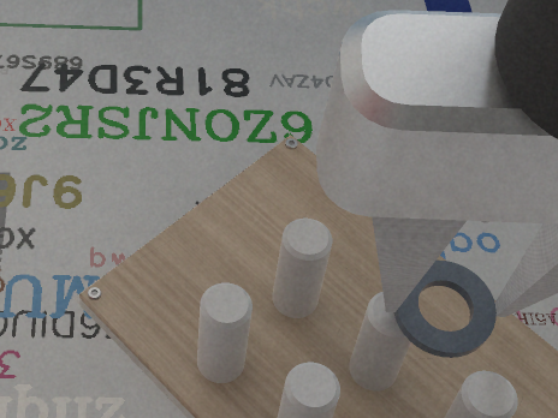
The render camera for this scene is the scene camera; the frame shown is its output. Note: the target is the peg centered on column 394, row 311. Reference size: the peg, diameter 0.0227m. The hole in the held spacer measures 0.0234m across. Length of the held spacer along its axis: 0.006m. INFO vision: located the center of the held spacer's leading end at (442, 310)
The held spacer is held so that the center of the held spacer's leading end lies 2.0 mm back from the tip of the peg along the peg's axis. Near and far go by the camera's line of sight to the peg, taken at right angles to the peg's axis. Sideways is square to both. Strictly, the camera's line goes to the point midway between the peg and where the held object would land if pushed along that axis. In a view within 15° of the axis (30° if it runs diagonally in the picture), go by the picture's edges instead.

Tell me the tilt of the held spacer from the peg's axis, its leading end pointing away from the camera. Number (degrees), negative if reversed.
4

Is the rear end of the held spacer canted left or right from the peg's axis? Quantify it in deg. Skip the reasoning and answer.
Right, 4°

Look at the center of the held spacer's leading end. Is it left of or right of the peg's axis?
Right

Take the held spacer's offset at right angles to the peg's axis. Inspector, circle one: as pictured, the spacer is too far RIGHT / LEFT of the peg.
Right
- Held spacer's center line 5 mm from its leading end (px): (445, 306)
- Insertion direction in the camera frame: [0.00, 0.61, 0.80]
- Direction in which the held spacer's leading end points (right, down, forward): [-0.03, 0.54, 0.84]
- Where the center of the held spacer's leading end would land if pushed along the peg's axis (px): (441, 313)
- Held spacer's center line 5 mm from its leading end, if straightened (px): (445, 305)
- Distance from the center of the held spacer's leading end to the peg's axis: 20.1 mm
